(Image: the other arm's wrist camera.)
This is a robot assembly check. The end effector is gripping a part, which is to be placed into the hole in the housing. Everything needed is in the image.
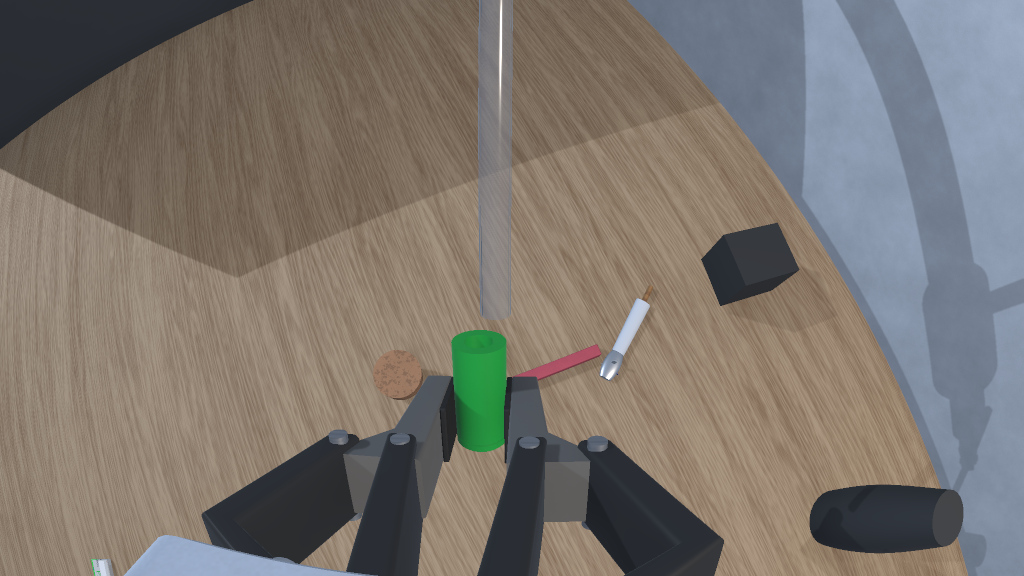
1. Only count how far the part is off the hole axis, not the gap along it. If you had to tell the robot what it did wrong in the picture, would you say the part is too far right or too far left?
I'd say it's too far right.
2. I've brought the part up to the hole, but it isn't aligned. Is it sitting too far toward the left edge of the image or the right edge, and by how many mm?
The right edge, 5 mm
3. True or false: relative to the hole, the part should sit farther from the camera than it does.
True
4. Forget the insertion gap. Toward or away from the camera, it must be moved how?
Away from the camera
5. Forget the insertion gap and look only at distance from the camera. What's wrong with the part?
Too close to the camera.
